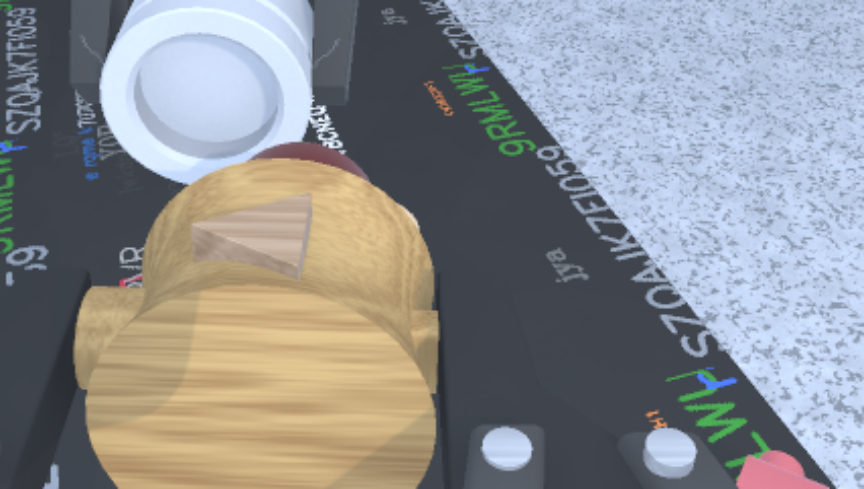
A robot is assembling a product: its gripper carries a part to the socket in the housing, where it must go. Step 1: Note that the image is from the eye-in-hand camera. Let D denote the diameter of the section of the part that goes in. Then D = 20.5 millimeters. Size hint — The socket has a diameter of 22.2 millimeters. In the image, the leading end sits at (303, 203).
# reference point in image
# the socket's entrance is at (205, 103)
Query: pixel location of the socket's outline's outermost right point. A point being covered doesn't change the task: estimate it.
(276, 116)
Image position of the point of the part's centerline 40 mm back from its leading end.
(264, 409)
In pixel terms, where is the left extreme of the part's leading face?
(234, 188)
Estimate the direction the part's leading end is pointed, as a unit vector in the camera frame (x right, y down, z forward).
[0.01, -0.44, 0.90]
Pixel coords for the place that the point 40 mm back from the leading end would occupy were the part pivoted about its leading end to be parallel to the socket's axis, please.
(278, 427)
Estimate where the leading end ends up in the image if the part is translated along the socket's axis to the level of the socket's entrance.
(312, 122)
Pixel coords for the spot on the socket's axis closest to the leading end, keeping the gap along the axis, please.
(183, 182)
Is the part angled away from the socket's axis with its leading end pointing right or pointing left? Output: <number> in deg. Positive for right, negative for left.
3
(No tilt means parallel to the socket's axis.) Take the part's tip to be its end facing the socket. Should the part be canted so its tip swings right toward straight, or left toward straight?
Left
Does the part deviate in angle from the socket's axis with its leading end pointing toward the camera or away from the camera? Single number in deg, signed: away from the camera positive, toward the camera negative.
3
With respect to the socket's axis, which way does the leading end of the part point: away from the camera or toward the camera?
away
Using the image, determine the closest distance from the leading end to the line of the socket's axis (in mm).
17 mm
